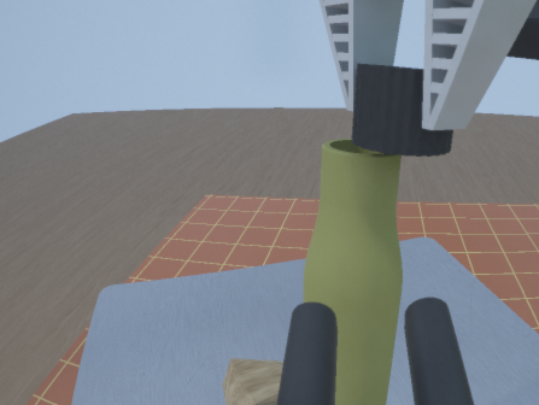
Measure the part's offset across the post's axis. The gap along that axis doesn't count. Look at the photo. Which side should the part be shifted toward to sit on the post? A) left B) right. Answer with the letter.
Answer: A
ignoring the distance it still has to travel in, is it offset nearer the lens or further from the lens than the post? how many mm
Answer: nearer the lens, 11.0 mm
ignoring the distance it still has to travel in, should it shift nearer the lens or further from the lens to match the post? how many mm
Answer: further from the lens, 11.0 mm
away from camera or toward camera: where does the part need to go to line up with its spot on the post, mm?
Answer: away from camera, 11.0 mm
